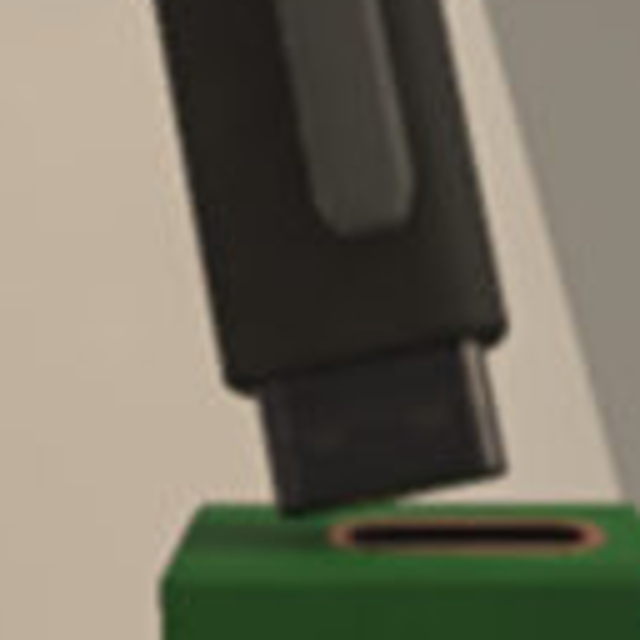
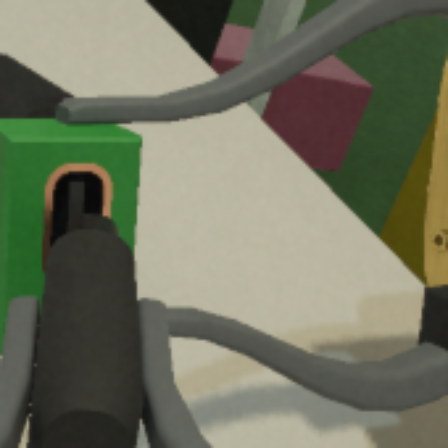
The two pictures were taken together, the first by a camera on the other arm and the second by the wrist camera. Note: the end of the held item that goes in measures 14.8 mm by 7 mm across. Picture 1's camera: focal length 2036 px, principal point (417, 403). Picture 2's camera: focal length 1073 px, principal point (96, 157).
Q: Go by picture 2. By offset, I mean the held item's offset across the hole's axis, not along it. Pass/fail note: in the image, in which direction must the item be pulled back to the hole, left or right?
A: Left
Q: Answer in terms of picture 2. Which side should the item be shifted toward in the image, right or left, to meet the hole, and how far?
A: Left, 1 mm
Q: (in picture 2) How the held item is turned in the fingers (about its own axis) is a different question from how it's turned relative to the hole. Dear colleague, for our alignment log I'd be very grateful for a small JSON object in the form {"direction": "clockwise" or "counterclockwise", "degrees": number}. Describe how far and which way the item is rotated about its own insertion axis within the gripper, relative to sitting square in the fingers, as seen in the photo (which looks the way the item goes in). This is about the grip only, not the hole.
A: {"direction": "clockwise", "degrees": 6}
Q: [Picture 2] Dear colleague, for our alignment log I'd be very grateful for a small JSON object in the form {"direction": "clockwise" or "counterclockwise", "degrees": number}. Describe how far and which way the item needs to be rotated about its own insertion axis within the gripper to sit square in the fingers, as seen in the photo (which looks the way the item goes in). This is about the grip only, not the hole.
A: {"direction": "counterclockwise", "degrees": 6}
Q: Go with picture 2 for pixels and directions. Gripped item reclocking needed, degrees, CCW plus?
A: +6°
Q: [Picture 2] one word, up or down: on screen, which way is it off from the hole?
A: down
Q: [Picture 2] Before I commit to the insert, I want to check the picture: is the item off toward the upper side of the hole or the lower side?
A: It's off toward the lower side in the picture.
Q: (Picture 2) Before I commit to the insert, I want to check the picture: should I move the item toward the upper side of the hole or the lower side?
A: Move it toward the upper side in the picture.
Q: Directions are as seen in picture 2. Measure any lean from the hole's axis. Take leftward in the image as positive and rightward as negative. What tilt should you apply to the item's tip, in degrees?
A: 18°
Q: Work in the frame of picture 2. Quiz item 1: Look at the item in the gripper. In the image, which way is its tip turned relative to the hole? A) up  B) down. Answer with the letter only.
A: A
